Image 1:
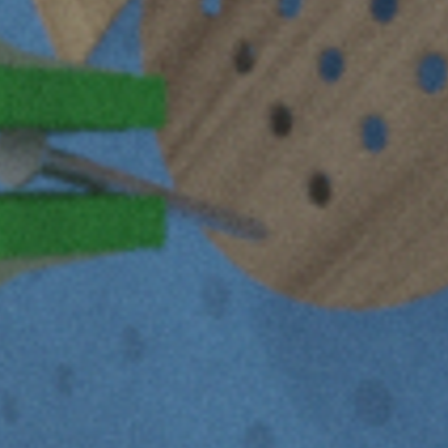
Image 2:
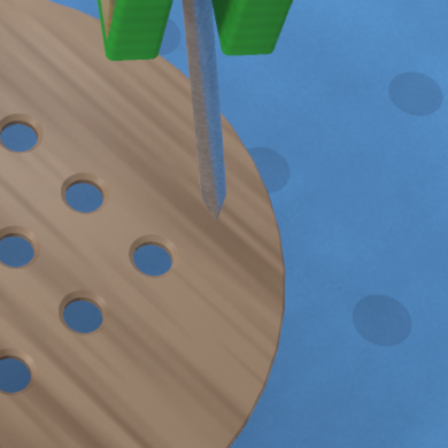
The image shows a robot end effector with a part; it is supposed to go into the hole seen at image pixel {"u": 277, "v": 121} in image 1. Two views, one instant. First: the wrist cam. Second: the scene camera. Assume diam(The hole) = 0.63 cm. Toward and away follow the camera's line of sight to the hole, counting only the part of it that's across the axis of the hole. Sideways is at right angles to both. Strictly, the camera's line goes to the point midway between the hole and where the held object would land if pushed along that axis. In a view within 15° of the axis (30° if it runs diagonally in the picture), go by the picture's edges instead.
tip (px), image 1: (271, 235)
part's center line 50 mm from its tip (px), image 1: (84, 173)
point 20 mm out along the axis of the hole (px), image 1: (196, 118)
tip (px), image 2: (216, 219)
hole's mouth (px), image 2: (84, 312)
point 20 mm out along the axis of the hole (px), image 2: (101, 247)
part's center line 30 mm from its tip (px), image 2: (202, 66)
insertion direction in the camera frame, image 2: [0.00, 0.45, 0.89]
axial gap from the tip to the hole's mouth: 11.1 mm
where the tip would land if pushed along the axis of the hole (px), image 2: (201, 256)
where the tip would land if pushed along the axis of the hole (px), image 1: (314, 232)
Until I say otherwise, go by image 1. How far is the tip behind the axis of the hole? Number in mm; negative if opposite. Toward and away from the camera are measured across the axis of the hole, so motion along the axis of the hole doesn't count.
-8.6
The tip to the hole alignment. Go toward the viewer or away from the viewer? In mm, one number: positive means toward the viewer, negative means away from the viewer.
-8.6
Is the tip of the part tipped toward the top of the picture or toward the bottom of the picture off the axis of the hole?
down
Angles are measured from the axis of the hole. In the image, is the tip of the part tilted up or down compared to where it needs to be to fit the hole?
down
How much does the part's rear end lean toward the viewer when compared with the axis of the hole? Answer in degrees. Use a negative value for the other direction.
14.7
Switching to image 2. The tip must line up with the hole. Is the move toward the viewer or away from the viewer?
toward
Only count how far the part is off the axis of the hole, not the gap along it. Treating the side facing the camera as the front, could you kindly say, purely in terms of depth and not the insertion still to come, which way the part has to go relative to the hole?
Toward the front
